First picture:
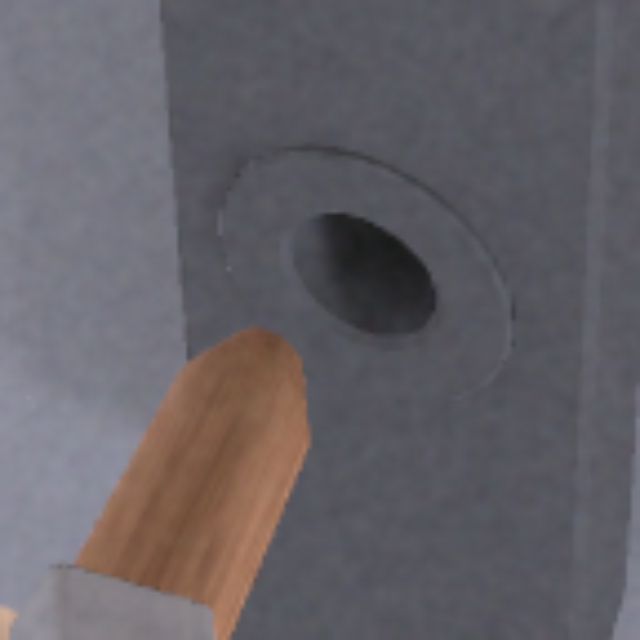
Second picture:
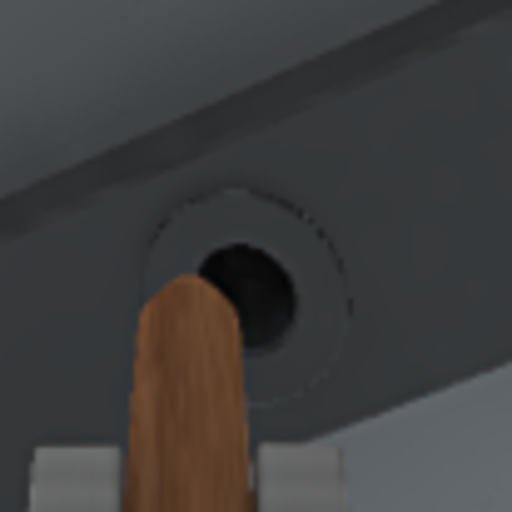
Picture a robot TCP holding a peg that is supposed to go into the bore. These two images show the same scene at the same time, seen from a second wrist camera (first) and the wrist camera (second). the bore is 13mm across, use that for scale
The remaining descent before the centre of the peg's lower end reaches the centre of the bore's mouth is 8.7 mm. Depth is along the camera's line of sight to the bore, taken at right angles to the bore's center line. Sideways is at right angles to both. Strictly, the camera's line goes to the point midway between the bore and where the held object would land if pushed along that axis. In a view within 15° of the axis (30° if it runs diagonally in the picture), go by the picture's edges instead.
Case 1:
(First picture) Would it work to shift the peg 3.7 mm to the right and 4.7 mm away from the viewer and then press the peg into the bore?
Not yet. That move goes the wrong way. Tilt the peg's tail end 12 deg away from the viewer, pivoting on its tip. Shift the peg 3.7 mm to the right and 4.7 mm toward the viewer. Then slide it straight in.
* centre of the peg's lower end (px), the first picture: (265, 362)
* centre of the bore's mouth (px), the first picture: (358, 281)
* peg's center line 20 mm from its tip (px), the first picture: (182, 533)
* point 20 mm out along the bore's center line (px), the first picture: (266, 465)
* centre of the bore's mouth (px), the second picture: (242, 299)
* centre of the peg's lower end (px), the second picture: (188, 303)
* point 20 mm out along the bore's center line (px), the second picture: (213, 386)
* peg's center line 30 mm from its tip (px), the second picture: (188, 460)
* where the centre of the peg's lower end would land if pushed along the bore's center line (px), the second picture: (202, 270)
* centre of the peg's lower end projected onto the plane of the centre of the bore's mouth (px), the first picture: (304, 289)
